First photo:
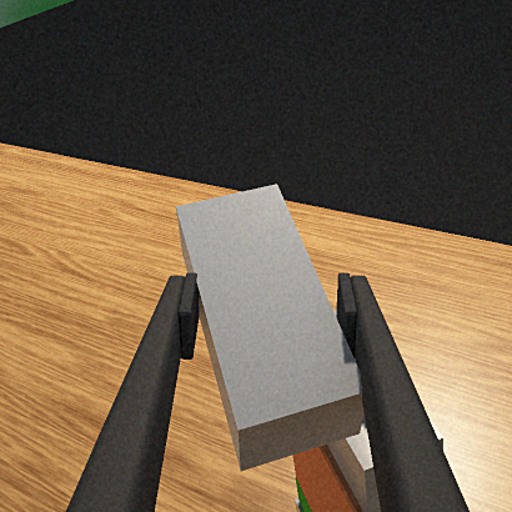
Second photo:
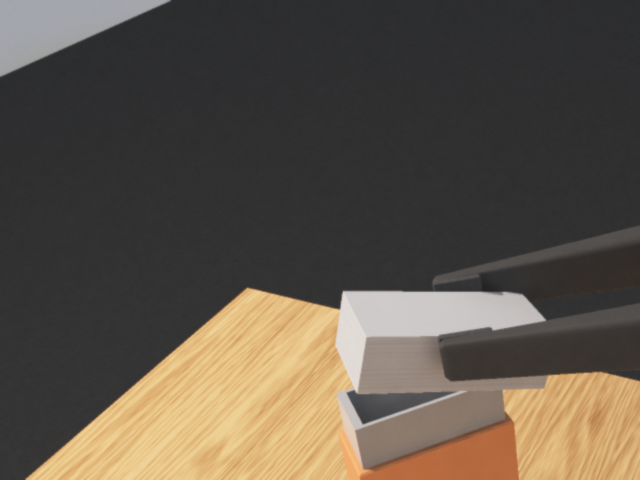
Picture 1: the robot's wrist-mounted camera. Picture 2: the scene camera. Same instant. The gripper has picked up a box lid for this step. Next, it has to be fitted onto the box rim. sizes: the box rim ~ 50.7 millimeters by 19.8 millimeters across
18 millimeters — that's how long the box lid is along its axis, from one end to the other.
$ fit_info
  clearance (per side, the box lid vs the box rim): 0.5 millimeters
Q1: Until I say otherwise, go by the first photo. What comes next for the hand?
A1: Tilt the box lid's rear end 6 deg to the left and 17 deg away from the viewer, pivoting on its lower end. Twist it 4 deg anticlockwise, as seen from its rear end. Shift the box lid 20.8 mm to the right and 7.2 mm away from the viewer. Then guide it straight on.
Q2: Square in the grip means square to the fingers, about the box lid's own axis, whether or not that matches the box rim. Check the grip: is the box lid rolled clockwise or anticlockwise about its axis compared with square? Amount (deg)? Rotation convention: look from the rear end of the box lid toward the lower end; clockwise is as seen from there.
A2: 17 deg anticlockwise
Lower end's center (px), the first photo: [261, 334]
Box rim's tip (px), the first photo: [353, 376]
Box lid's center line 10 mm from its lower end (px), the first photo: [260, 309]
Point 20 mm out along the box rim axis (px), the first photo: [347, 315]
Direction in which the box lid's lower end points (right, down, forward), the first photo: [0.00, 0.74, 0.67]
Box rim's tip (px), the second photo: [417, 386]
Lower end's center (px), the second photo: [437, 367]
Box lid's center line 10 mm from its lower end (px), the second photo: [444, 337]
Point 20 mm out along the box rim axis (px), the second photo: [410, 337]
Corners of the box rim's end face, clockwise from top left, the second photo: [336, 393], [475, 346], [501, 379], [354, 430]
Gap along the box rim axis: 23.6 mm
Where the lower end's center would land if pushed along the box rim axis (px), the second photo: [446, 427]
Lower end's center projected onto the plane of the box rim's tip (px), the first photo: [273, 408]
